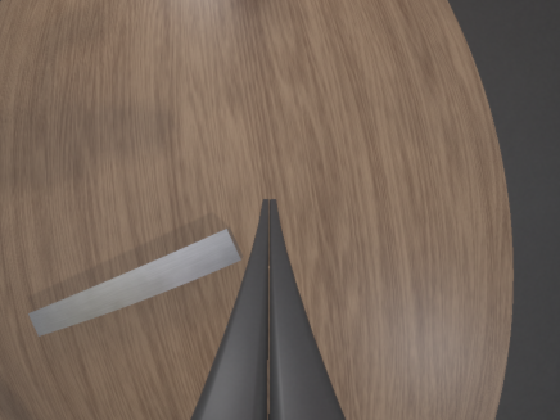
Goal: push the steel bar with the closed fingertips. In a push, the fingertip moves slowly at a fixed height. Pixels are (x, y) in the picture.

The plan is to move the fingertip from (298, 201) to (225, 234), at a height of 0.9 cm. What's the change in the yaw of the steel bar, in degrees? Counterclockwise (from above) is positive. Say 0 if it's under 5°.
0
